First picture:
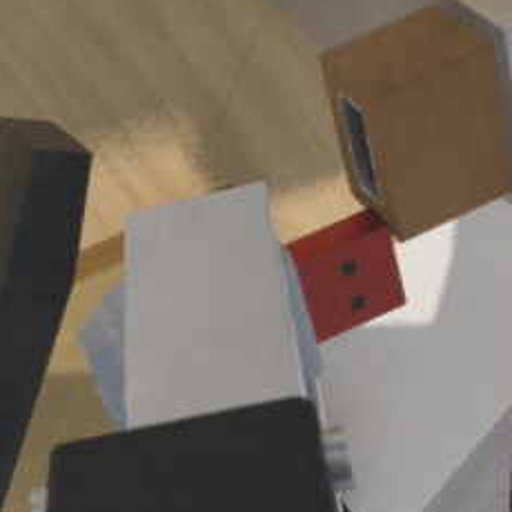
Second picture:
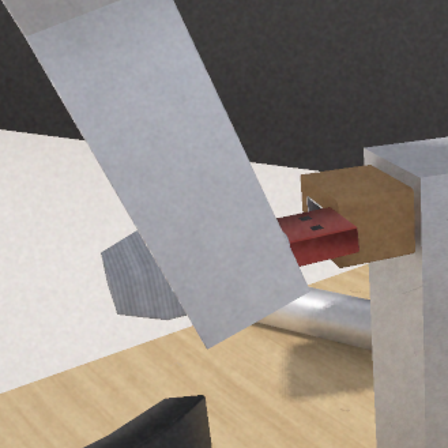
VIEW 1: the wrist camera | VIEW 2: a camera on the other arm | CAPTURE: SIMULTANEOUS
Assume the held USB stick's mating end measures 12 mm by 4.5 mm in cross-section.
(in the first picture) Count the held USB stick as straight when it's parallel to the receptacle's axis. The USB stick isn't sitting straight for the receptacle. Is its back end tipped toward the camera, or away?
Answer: Away
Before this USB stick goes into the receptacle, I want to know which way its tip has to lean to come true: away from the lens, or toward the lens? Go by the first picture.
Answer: Away from the lens
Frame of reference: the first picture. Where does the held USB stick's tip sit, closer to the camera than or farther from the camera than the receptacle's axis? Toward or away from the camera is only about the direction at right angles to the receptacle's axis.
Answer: Farther
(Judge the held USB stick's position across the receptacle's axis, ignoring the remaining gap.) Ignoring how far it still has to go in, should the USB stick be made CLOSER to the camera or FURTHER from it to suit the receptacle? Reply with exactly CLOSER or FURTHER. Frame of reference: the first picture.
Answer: CLOSER
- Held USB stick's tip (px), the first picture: (390, 255)
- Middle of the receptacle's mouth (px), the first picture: (360, 148)
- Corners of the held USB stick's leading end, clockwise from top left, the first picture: (371, 204), (389, 224), (408, 305), (390, 284)
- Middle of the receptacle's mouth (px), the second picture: (319, 219)
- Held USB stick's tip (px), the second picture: (344, 228)
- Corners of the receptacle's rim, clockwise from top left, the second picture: (307, 197), (331, 215), (332, 243), (309, 222)
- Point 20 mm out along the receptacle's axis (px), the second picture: (207, 238)
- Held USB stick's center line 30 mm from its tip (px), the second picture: (156, 271)
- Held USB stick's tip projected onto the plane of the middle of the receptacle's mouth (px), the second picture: (346, 228)
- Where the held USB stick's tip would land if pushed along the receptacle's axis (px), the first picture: (392, 254)
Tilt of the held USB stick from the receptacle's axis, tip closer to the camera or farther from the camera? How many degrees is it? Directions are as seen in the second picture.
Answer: 0 deg
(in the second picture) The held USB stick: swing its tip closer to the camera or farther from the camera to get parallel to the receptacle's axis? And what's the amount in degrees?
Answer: 0 deg
